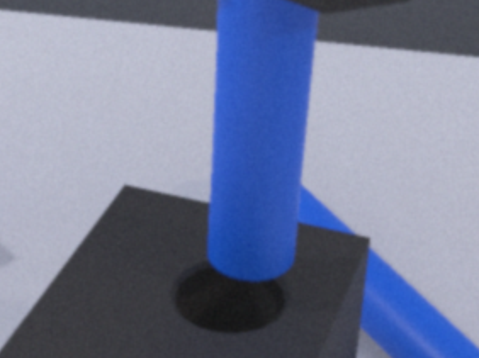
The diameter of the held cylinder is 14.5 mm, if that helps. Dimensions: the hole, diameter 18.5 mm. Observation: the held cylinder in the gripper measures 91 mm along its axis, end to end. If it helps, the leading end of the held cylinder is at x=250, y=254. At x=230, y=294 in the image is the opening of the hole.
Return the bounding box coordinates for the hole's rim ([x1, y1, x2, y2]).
[175, 261, 285, 330]
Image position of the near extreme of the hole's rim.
x=228, y=330
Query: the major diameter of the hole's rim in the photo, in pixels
110 px
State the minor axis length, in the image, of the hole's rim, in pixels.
68 px
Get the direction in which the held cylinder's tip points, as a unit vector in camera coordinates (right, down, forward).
[-0.08, 0.76, 0.65]
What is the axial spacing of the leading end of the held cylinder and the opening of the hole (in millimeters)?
5.3 mm
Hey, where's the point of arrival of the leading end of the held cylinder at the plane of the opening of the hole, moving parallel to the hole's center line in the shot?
x=250, y=278
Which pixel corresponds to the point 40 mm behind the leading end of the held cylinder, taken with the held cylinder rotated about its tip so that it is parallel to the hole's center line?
x=259, y=34
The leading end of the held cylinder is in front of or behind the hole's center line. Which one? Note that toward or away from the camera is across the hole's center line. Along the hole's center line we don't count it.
Behind
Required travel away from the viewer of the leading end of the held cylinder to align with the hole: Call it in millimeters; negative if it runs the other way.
-4.4
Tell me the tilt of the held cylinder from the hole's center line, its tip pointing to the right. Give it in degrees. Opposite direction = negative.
-2
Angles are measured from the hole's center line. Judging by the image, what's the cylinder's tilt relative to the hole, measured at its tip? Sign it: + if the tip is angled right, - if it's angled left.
-2°
